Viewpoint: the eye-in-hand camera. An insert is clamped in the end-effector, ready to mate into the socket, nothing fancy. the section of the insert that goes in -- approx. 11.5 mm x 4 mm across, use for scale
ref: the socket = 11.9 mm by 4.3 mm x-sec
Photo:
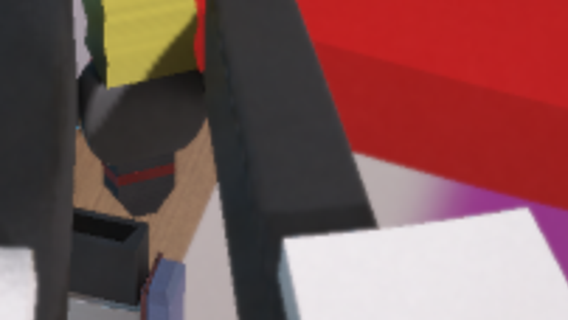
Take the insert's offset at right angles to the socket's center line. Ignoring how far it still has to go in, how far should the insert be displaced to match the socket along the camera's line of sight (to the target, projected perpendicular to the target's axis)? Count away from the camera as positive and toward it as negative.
+4.6 mm
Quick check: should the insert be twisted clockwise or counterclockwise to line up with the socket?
clockwise
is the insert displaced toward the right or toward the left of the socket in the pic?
toward the right
